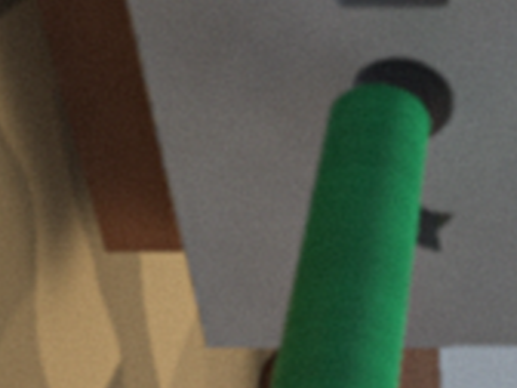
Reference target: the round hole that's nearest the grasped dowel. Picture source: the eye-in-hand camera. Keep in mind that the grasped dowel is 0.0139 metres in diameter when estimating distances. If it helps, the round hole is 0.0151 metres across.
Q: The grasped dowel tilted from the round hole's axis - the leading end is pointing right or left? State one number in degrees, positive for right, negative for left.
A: -1

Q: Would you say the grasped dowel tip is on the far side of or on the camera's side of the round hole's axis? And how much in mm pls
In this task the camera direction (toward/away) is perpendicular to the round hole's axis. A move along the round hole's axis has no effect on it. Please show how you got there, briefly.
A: Leading end at (378, 121), round hole at (401, 101)
Gap along the axis ≈ 5.8 mm
Pushed straight in, it lands at (383, 97)
Its miss has a component of 0.2 px towards the camera
Scale that way ≈ 5.69 px/mm
Offset = 0.2 / 5.69 = 0.0 mm
Answer: 0.0 mm

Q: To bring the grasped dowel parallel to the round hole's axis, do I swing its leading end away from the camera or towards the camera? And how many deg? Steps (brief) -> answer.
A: Leading end at (378, 121)
30 mm back along its center line: (350, 293)
If it were straight, that would be at (347, 273)
The difference has a component of 21.0 px away from the camera
At about 6.11 px/mm, that's 21.0 / 6.11 = 3.4 mm
Its back end leans asin(3.4 / 30) = 7° that way, so its leading end points towards the camera
Answer: away, 7°
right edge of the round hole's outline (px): (453, 110)
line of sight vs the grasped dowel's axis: 44°
